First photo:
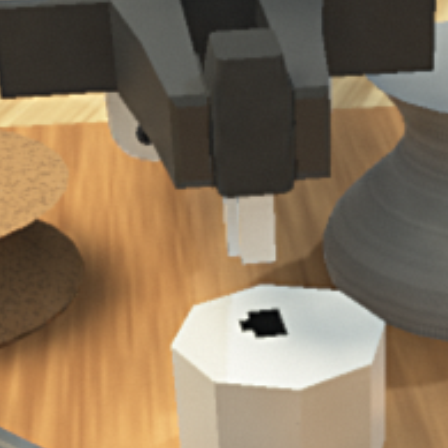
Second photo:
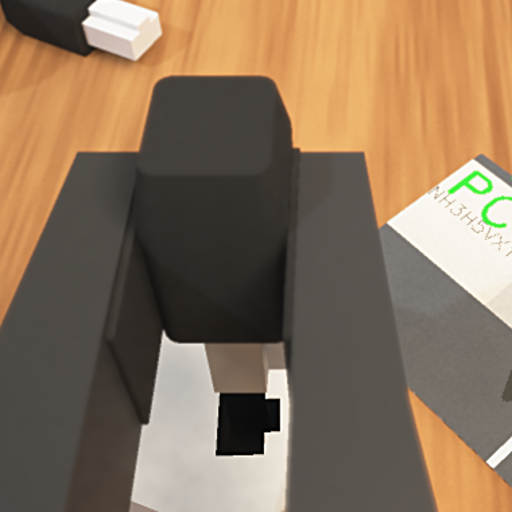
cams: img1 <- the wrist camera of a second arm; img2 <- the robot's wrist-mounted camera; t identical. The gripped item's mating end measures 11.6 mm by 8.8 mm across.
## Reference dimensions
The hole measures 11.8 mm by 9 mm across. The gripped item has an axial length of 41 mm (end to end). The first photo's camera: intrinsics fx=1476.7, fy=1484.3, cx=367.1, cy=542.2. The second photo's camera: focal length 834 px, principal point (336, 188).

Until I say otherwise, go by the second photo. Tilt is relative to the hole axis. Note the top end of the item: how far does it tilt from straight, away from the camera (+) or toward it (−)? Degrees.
2.3°
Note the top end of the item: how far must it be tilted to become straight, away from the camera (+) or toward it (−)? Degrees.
-2.3°
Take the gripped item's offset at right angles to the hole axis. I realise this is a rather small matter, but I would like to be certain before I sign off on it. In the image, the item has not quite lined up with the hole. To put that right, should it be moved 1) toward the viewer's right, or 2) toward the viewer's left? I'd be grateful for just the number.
2
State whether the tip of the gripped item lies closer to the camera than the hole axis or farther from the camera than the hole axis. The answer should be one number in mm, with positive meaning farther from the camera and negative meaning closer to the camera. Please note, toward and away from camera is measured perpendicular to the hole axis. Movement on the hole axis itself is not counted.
0
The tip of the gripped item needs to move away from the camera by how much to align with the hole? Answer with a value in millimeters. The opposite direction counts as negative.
0
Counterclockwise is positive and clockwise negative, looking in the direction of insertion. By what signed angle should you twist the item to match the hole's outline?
+1.9°
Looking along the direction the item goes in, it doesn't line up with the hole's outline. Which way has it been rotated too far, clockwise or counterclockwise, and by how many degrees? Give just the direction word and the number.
clockwise 1.9
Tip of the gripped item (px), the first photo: (255, 249)
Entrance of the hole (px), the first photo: (267, 323)
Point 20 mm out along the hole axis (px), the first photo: (263, 232)
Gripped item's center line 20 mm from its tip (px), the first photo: (250, 153)
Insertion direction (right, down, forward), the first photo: [0.00, 0.80, 0.60]
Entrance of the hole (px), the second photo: (241, 415)
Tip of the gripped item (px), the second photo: (244, 353)
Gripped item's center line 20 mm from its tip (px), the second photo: (230, 259)
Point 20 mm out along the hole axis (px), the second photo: (227, 347)
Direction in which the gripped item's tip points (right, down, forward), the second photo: [0.00, 0.67, 0.74]
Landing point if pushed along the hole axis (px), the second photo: (254, 411)
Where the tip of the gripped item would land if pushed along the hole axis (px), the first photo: (258, 325)
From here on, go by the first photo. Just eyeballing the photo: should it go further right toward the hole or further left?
It should go further right.
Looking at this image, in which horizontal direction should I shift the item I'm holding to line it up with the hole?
To the right.
